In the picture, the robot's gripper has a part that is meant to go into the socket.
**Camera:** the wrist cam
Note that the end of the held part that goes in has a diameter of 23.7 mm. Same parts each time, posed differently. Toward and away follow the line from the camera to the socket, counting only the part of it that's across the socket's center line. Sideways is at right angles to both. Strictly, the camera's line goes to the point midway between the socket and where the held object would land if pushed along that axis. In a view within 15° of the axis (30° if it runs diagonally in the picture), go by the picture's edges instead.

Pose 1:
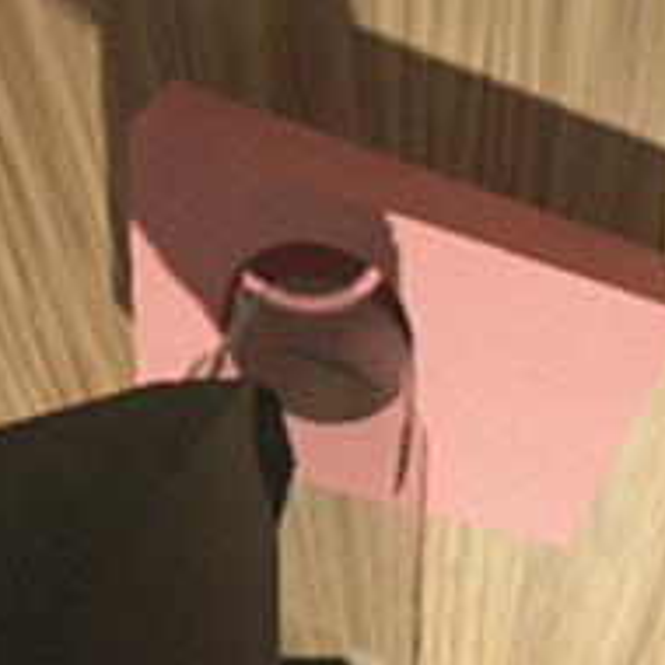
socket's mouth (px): (319, 342)
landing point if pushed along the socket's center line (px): (327, 355)

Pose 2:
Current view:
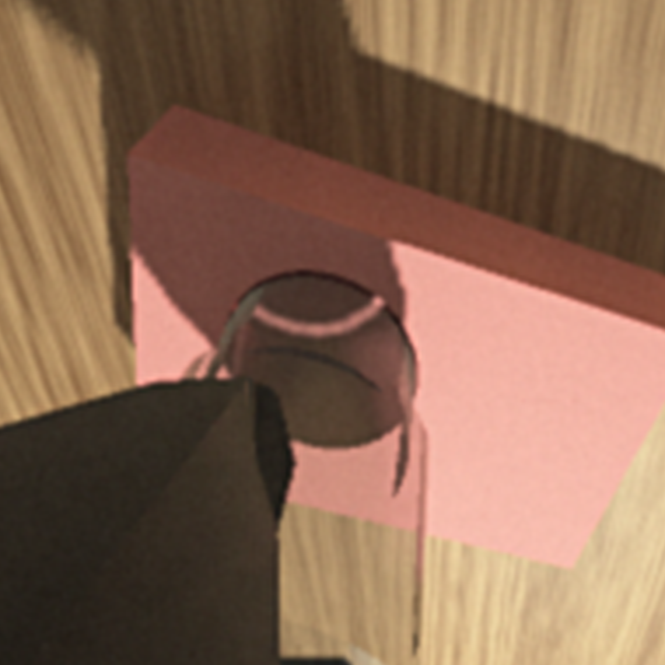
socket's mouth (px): (322, 368)
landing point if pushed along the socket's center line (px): (322, 368)

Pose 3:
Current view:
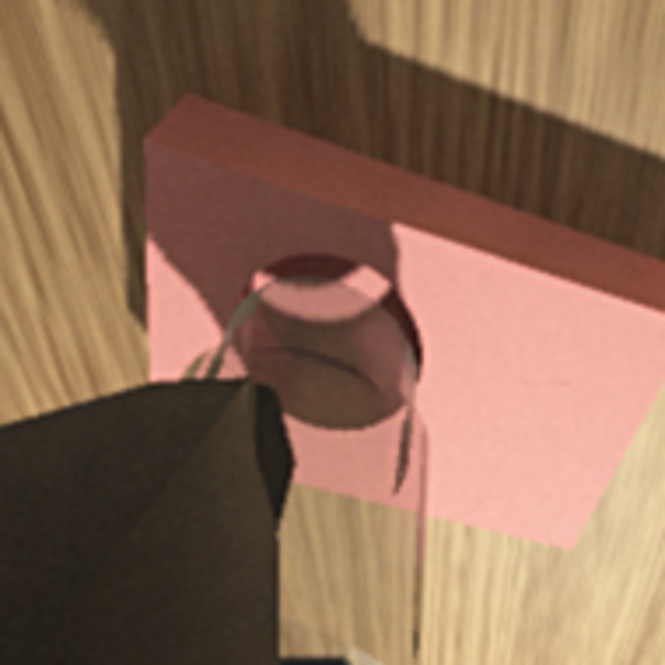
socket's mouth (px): (329, 350)
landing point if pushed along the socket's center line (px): (328, 349)

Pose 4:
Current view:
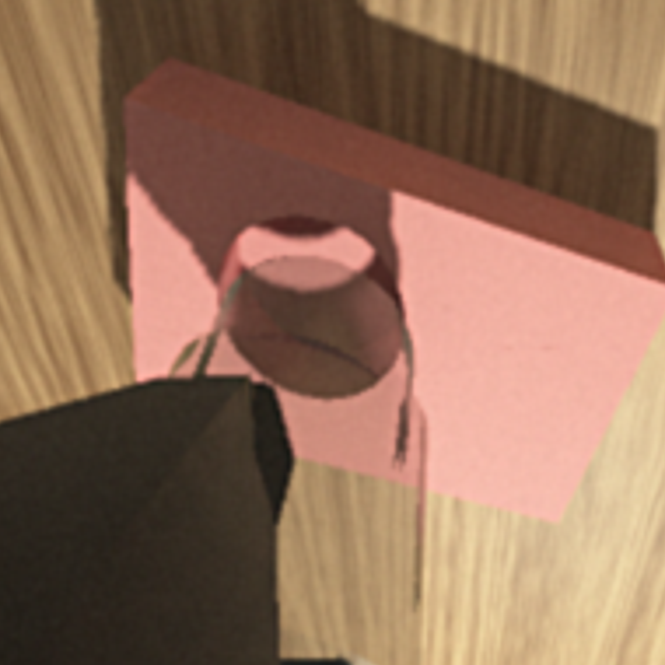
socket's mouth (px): (313, 316)
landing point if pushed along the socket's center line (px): (328, 316)

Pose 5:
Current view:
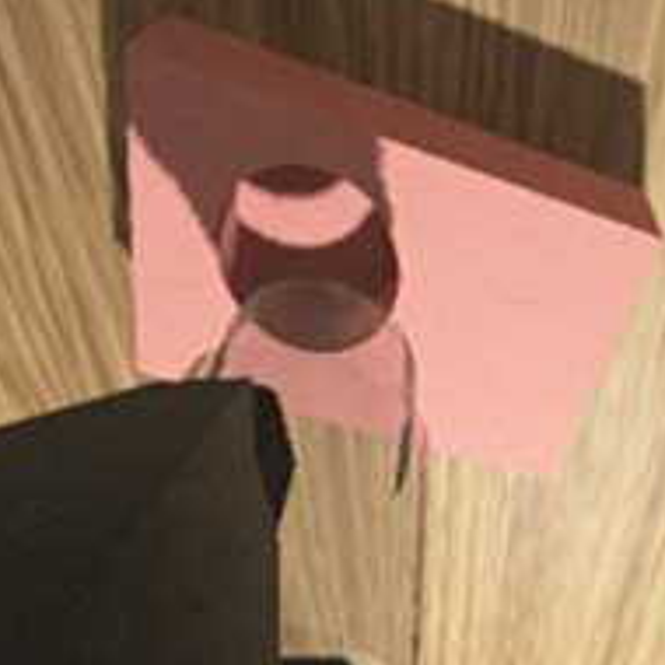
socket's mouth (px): (309, 267)
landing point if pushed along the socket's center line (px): (339, 312)

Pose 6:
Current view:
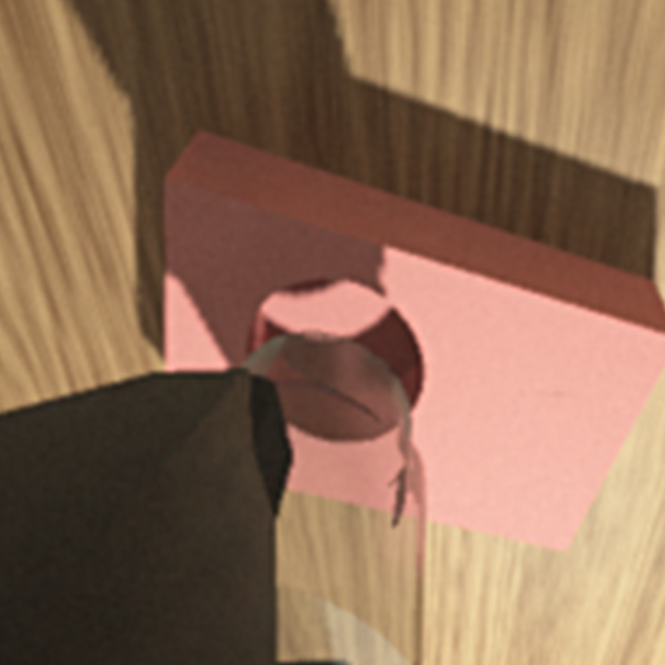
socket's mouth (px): (337, 368)
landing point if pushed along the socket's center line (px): (330, 384)

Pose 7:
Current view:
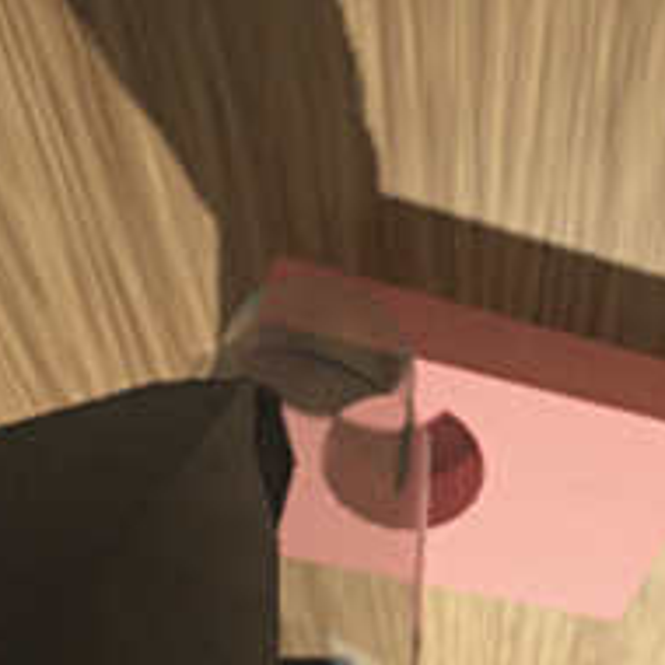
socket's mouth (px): (402, 469)
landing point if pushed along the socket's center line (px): (327, 358)

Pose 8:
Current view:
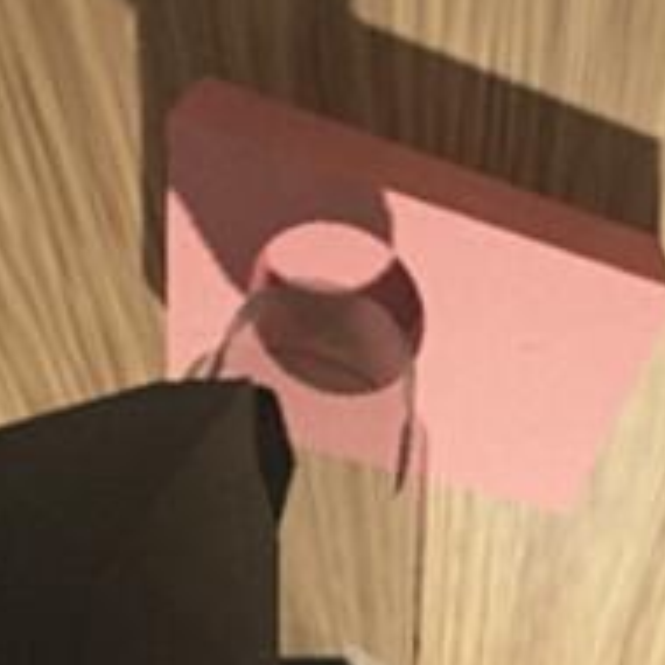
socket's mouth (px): (337, 317)
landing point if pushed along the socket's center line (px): (337, 317)
